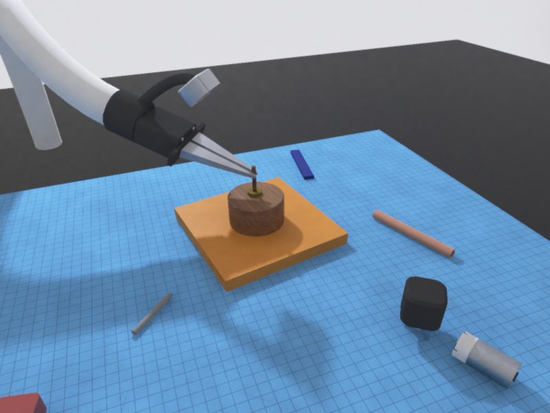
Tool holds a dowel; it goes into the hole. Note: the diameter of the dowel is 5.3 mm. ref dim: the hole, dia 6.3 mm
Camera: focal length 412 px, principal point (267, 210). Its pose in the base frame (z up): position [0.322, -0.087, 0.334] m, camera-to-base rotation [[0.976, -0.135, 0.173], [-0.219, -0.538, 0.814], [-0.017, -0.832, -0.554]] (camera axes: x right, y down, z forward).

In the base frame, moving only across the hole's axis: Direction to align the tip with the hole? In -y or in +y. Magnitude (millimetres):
Unclear from this view: somewhere between 6.0 mm -y and 4.0 mm +y. I'd look again from closer, or from another side.

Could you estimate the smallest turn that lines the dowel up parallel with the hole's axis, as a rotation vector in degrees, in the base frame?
[0, 0, 0]

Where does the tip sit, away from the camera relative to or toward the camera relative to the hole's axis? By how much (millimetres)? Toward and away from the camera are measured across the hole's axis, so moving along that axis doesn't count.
Hard to tell from this view: somewhere between 9.0 mm toward and 2.0 mm away. I'd look again from closer, or from another side.

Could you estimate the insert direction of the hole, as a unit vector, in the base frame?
[0.00, 0.00, -1.00]

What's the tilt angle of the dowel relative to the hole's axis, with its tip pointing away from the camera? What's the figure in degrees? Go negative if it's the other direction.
0

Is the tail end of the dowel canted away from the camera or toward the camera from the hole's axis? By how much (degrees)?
0°

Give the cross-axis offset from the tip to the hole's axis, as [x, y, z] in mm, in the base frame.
[0.1, 0.0, 0.0]
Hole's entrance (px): (254, 190)
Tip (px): (254, 188)
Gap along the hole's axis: 3.0 mm
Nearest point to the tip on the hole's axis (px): (254, 188)
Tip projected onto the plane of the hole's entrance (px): (254, 190)
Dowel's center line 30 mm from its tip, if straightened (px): (253, 167)
